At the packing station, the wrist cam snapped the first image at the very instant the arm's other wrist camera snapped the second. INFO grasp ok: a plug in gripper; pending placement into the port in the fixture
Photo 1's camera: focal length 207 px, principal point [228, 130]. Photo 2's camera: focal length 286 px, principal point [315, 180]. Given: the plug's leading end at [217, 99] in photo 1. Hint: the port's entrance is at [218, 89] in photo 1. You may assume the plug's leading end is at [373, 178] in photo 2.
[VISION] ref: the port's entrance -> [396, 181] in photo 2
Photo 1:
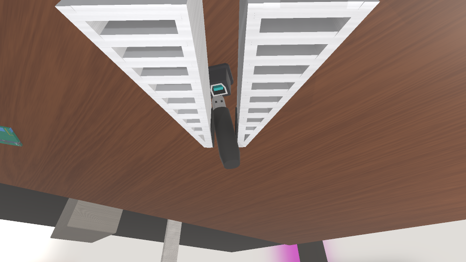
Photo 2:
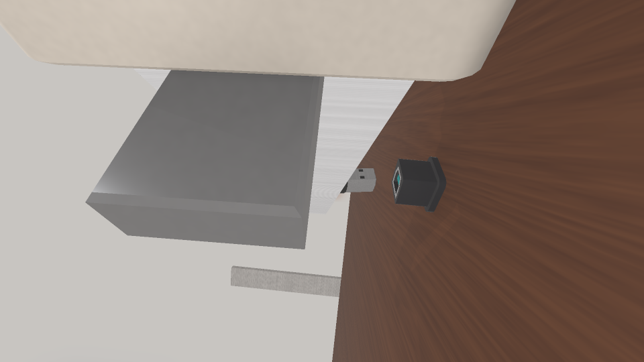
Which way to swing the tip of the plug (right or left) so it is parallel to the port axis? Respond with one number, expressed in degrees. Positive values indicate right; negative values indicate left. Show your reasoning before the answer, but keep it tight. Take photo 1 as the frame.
Tip at [217, 99]
30 mm back along its center line: [225, 135]
If it were straight, that would be at [216, 137]
The difference has a component of 9.2 px right
At about 1.8 px/mm, that's 9.2 / 1.8 = 5.1 mm
Its tail end leans asin(5.1 / 30) = 10° that way, so its tip points left
Answer: 10
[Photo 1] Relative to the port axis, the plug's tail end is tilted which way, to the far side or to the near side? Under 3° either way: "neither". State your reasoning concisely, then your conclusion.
If it were straight, the plug would be seen about 44° from end-on
It's seen about 42° from end-on
Its tail end leans 44 - 42 = 2° to the near side, so its tip points to the far side
Answer: neither
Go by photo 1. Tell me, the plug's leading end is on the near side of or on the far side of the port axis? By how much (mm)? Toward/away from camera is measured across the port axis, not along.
0.0 mm
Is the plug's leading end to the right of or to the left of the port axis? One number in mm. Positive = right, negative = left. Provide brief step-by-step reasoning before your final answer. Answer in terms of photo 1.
Tip at [217, 99], port at [218, 89]
Gap along the axis ≈ 9.9 mm
Pushed straight in, it lands at [218, 89]
Its miss has a component of 0.1 px left
Scale that way ≈ 1.48 px/mm
Offset = 0.1 / 1.48 = 0.1 mm
Answer: -0.1
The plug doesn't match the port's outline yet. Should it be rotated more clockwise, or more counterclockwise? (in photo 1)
It should be rotated more counterclockwise.
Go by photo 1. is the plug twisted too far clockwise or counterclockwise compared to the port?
clockwise
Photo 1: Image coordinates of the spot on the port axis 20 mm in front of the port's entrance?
[217, 111]
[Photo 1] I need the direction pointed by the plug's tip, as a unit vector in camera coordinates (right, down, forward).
[-0.18, -0.75, 0.63]
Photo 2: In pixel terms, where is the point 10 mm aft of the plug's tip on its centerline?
[349, 179]
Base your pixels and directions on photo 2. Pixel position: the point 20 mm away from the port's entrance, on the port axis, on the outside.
[349, 176]
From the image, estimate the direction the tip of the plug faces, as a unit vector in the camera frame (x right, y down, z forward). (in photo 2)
[0.99, -0.03, 0.10]
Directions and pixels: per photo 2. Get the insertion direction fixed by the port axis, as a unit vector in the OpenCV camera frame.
[1.00, 0.09, -0.03]
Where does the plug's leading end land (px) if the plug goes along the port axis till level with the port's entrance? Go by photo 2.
[396, 180]
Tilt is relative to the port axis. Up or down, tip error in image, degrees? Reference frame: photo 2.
Up 7°
